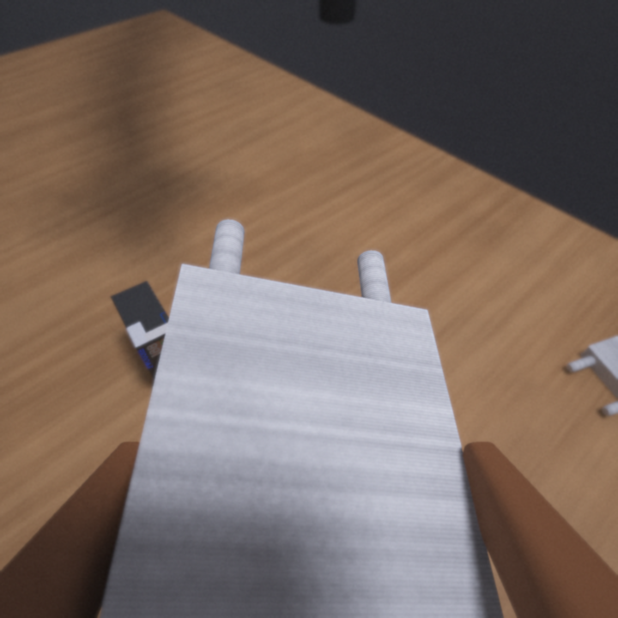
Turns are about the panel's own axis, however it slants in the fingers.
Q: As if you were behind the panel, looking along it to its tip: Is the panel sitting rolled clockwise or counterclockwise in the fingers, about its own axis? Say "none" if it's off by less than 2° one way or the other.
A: Clockwise
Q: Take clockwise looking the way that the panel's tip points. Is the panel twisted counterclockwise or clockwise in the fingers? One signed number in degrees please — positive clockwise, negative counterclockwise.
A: 17
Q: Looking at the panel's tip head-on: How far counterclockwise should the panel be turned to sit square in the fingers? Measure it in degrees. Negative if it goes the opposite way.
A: -17
